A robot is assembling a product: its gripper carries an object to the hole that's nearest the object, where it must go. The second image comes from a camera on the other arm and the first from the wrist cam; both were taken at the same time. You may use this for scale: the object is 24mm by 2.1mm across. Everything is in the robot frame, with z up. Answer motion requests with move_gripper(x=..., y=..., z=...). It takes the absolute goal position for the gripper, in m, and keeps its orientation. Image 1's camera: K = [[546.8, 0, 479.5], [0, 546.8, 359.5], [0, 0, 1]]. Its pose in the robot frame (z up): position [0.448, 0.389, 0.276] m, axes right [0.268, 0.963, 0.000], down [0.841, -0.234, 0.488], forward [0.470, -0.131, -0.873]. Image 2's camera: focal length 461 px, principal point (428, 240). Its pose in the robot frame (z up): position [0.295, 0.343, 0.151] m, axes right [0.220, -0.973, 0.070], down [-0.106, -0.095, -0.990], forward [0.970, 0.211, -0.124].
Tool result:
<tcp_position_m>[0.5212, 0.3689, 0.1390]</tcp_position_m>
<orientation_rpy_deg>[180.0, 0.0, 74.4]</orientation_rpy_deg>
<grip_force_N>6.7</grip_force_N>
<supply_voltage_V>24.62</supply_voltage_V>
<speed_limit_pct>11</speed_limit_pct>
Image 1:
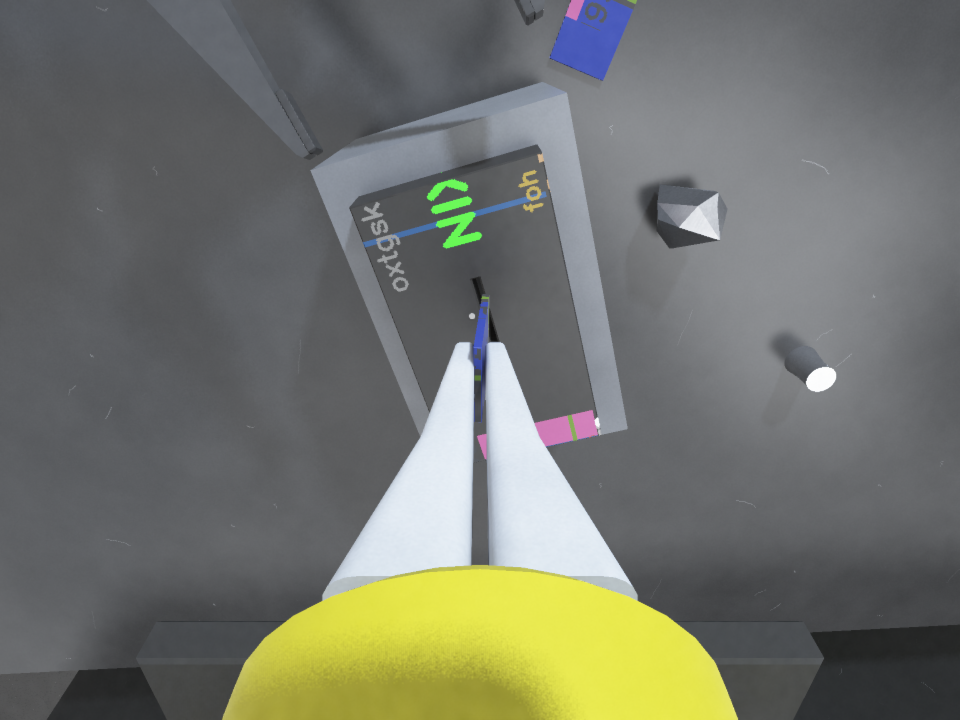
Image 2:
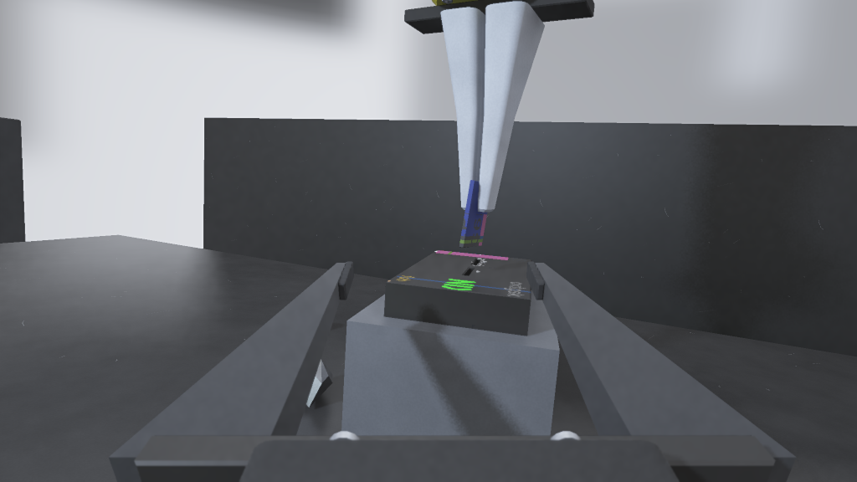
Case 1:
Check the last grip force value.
6.7 N

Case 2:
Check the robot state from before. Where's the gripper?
[0.5212, 0.3689, 0.1390]
